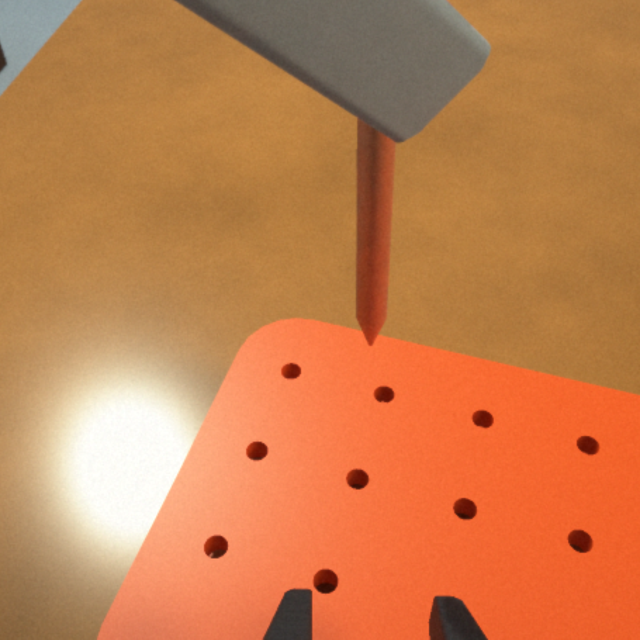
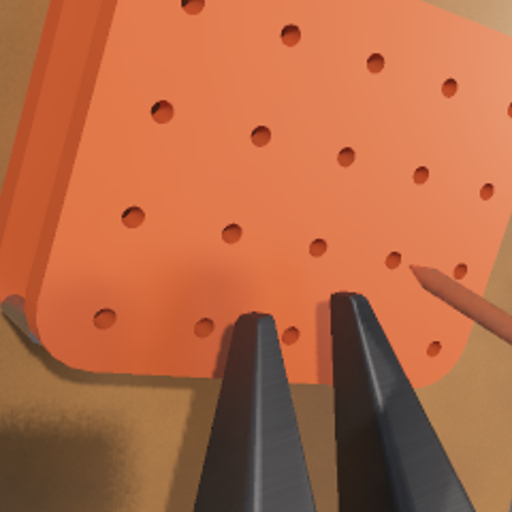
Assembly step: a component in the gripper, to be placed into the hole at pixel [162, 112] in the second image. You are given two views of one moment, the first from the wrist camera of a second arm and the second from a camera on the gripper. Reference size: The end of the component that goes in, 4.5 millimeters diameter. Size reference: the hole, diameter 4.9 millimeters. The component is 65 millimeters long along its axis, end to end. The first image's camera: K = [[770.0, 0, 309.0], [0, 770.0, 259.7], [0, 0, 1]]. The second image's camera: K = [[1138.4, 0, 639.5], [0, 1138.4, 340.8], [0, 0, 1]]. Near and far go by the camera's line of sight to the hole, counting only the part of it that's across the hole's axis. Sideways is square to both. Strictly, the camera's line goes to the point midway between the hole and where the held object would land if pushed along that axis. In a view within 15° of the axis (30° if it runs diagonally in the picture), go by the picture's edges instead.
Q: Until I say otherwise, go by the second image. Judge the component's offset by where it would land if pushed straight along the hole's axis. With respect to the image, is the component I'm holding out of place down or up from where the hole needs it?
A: down
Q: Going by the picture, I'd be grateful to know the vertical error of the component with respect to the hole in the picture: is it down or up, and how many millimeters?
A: Down, 1.6 mm
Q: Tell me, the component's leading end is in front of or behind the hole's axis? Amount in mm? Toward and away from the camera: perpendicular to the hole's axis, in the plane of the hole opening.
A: behind, 27.9 mm
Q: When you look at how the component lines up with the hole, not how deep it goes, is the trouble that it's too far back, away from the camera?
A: Yes
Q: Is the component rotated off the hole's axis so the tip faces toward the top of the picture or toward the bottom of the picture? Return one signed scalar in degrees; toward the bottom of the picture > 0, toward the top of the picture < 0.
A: -1
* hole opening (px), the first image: (257, 450)
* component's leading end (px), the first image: (370, 344)
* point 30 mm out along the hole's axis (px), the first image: (246, 365)
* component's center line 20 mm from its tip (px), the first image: (373, 250)
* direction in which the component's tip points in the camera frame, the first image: [0.04, 0.71, 0.71]
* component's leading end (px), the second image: (410, 266)
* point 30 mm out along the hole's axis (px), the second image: (234, 153)
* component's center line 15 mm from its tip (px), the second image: (456, 295)
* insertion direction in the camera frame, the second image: [-0.70, -0.38, 0.60]
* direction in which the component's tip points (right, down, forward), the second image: [-0.69, -0.40, 0.60]
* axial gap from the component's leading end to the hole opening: 56.5 mm
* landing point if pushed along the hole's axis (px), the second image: (262, 179)
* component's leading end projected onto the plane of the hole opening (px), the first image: (361, 523)
